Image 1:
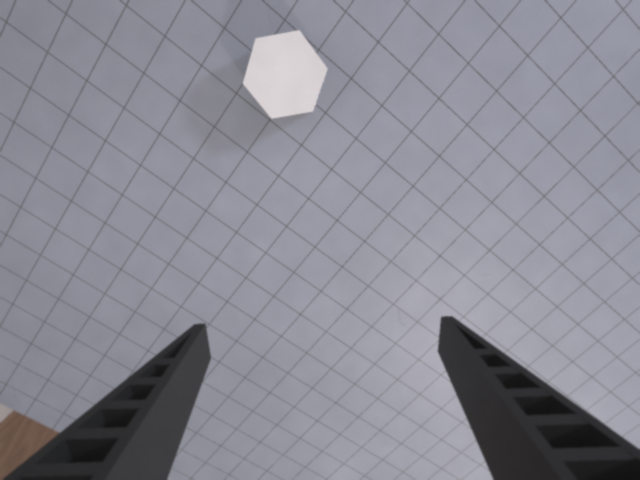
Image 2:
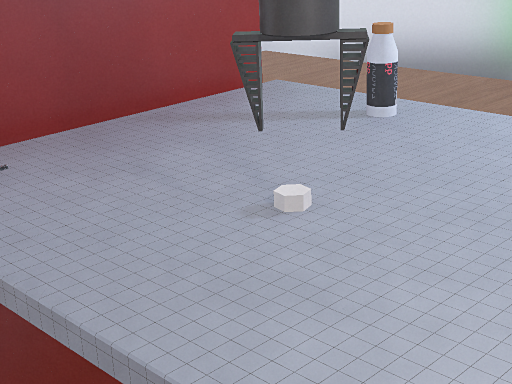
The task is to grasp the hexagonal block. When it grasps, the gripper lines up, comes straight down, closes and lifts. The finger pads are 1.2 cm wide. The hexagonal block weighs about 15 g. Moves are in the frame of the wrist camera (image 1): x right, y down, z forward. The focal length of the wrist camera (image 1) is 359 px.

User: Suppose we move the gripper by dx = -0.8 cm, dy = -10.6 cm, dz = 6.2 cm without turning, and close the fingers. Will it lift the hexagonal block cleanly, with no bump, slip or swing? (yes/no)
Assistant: yes

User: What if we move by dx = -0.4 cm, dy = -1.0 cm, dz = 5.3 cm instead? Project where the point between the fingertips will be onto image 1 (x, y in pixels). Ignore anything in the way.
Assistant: [313, 282]

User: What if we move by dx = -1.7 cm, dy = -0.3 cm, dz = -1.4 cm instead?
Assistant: [256, 342]

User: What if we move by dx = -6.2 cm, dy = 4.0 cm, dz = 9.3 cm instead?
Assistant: [211, 363]

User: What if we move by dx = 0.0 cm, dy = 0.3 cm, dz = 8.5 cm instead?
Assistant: [322, 299]

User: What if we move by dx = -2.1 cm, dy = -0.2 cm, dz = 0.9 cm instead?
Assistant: [256, 322]

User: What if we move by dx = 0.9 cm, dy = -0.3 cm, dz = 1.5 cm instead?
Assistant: [351, 316]
